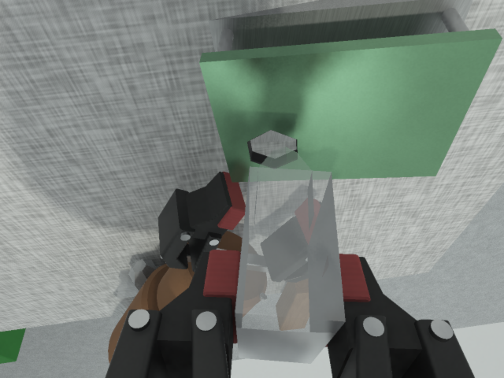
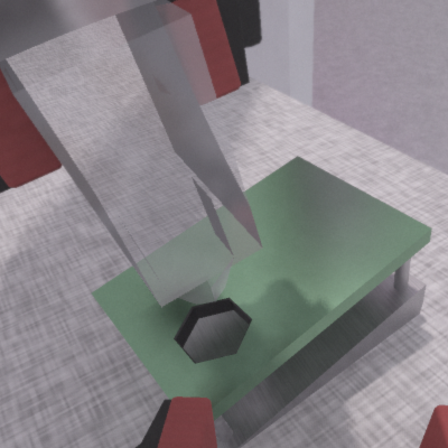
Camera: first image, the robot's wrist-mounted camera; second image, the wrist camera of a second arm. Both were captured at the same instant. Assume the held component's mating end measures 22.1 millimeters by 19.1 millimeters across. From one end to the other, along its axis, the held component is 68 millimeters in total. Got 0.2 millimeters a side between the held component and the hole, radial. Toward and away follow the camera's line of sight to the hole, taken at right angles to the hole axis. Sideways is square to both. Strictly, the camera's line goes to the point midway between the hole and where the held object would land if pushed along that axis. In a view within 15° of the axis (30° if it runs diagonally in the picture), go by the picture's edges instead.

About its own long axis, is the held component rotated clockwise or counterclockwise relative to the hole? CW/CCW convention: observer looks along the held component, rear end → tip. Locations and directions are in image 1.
clockwise
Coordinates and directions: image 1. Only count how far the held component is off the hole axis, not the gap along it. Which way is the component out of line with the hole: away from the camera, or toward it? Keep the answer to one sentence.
It is out of line toward the camera.
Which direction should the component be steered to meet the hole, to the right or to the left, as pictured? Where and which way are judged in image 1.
It should be steered to the left.
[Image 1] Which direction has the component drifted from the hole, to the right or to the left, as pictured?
It has drifted to the right.
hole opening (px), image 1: (272, 150)
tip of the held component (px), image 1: (284, 156)
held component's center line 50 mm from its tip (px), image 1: (281, 278)
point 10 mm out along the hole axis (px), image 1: (272, 168)
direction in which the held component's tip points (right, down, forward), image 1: [0.07, -0.79, 0.60]
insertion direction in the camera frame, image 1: [0.06, -0.79, 0.60]
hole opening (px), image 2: (212, 329)
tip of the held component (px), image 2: (206, 290)
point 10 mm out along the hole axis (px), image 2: (201, 308)
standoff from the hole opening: 8.6 mm
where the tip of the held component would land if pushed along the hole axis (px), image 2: (216, 308)
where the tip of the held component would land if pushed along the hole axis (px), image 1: (284, 140)
